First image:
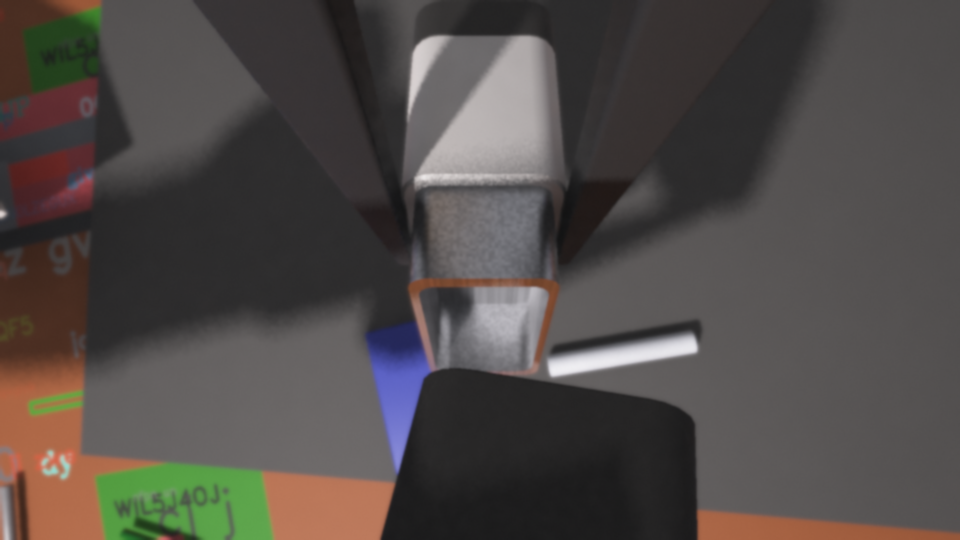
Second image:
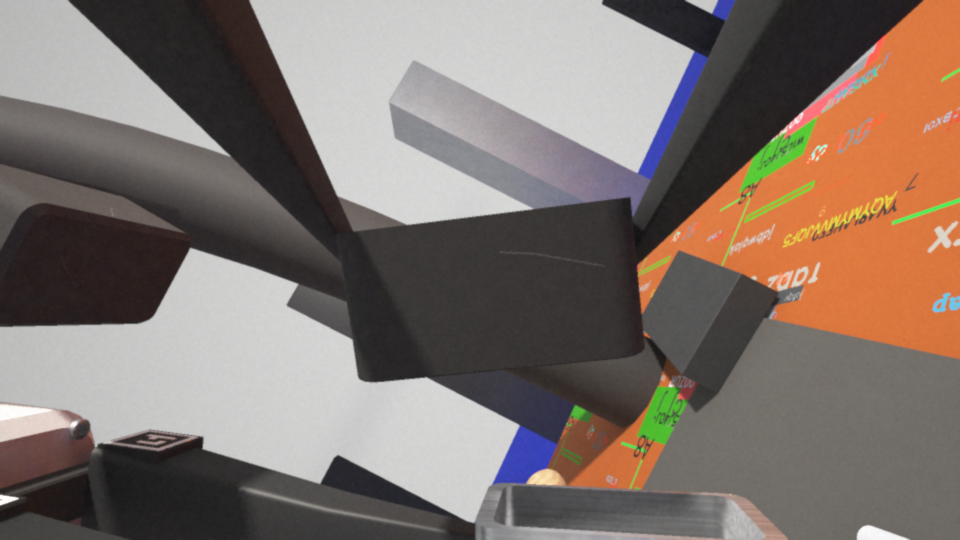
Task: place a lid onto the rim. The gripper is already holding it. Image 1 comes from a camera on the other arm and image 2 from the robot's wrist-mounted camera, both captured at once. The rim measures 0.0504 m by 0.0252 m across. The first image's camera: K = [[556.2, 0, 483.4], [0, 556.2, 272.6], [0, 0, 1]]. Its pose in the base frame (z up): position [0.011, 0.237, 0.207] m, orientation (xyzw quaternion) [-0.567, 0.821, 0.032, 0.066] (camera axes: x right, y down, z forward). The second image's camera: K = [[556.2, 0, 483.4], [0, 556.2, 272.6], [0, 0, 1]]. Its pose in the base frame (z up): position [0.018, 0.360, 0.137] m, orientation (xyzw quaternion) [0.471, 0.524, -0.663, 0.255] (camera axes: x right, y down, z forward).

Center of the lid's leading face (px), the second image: (501, 350)

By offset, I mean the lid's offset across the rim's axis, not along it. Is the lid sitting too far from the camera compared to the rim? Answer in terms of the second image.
Yes
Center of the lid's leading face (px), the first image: (543, 461)
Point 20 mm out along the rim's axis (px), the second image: (618, 397)
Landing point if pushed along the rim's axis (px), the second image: (500, 488)
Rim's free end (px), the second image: (619, 509)
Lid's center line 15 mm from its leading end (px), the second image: (492, 278)
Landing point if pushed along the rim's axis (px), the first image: (534, 285)

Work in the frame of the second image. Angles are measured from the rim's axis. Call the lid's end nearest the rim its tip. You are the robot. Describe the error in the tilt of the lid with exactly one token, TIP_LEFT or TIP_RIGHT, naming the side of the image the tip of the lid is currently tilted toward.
TIP_RIGHT

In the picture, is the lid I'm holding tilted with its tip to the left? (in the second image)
No
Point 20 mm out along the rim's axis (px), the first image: (483, 438)

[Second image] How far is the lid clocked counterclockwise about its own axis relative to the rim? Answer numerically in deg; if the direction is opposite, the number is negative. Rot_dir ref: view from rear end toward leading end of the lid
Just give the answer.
2
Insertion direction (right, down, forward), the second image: [-0.01, 1.00, -0.07]
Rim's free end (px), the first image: (483, 336)

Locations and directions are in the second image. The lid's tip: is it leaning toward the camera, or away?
away

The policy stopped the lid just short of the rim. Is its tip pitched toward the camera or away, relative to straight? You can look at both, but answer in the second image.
Its tip is pitched away from the camera.

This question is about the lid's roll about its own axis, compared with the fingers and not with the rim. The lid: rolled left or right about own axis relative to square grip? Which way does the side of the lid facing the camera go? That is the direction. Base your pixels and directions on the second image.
Left
